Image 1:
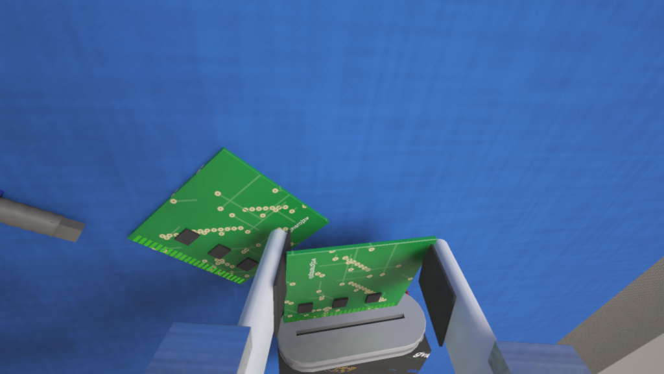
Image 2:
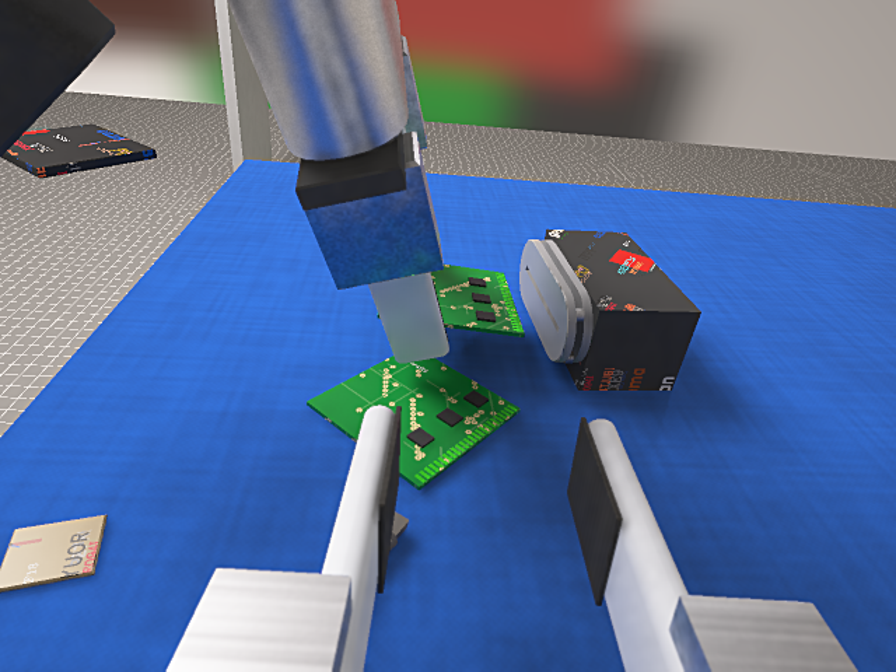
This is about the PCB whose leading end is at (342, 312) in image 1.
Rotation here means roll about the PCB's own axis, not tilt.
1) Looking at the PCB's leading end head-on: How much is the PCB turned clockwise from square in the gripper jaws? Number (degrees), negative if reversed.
+14
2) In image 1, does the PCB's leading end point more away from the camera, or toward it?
away
